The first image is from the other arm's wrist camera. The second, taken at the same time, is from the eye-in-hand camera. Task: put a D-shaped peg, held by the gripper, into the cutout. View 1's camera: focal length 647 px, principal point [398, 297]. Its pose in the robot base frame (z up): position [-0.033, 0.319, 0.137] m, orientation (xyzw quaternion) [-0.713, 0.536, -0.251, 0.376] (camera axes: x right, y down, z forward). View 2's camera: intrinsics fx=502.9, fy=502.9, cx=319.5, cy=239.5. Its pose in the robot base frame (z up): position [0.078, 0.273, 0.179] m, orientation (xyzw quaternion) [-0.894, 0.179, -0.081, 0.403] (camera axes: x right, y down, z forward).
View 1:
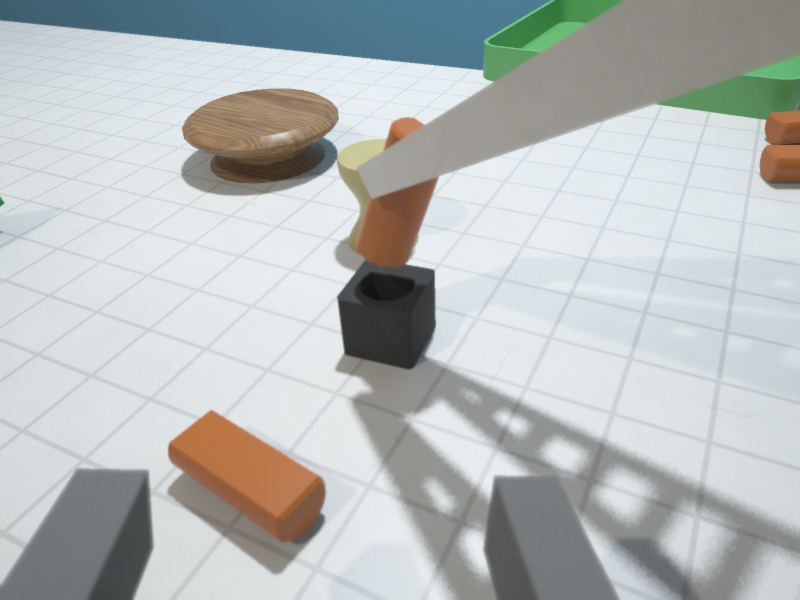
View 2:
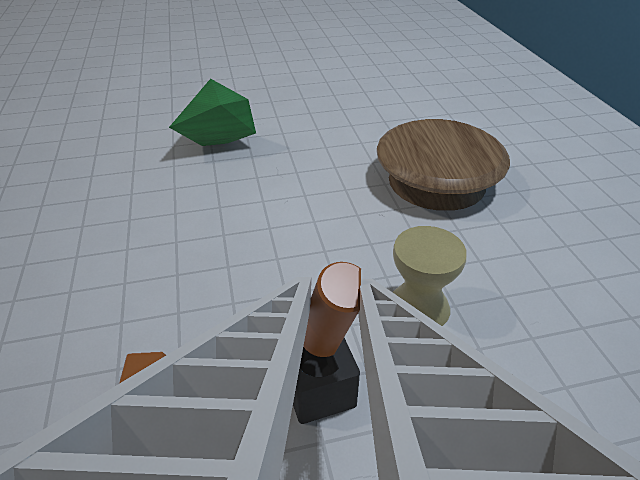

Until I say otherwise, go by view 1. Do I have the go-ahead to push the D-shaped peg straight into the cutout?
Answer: Not yet. Swing the D-shaped peg's top 18.5° left and 3.8° farther from the camera, pivoting on its tip. Twist it 21.2° counterclockwise, as seen from its top. Move the D-shaped peg 0.8 mm right and 1.9 mm closer to the camera. Then guide it straight in.
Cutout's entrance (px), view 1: [387, 283]
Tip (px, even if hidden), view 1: [382, 252]
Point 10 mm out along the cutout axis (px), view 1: [385, 256]
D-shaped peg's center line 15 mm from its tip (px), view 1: [395, 210]
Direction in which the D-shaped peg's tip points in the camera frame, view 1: [-0.28, 0.75, 0.60]
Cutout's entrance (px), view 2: [319, 356]
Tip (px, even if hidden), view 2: [321, 335]
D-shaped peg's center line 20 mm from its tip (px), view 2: [332, 313]
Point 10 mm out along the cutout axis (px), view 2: [319, 340]
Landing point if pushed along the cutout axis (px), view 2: [321, 352]
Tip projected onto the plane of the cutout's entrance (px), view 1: [384, 280]
